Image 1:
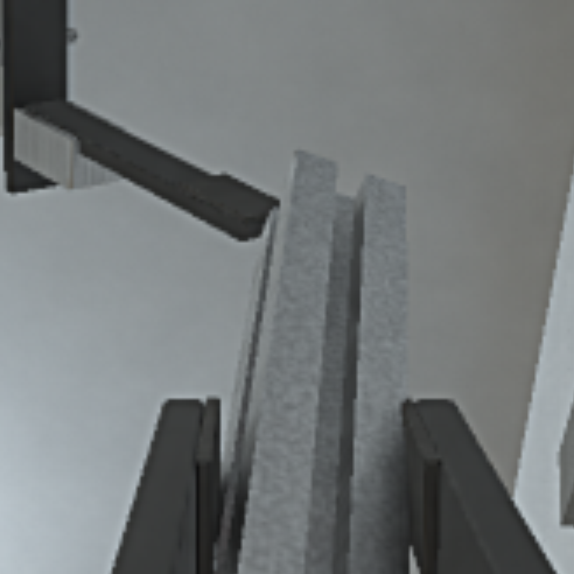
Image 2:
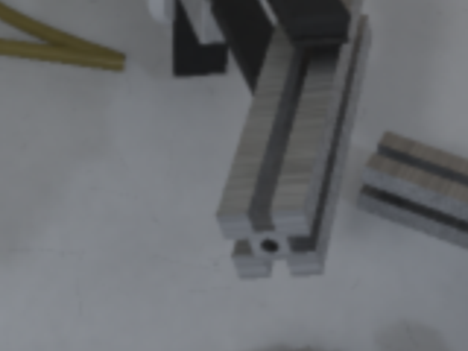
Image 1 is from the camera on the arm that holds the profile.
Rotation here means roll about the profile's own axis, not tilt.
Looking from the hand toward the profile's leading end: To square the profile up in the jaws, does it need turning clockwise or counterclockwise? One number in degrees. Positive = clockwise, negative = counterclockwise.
-19.1
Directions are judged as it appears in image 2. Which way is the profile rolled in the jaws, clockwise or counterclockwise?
counterclockwise
